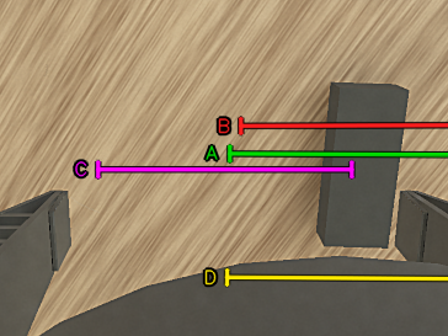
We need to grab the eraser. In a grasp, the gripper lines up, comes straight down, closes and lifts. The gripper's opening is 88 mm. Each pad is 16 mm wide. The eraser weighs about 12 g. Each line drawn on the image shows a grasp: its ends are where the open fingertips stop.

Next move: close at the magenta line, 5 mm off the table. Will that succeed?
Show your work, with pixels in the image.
Open fingertips: [98, 169] and [351, 169]
Way in: a finger hits the eraser at [359, 153].
Answer: No.
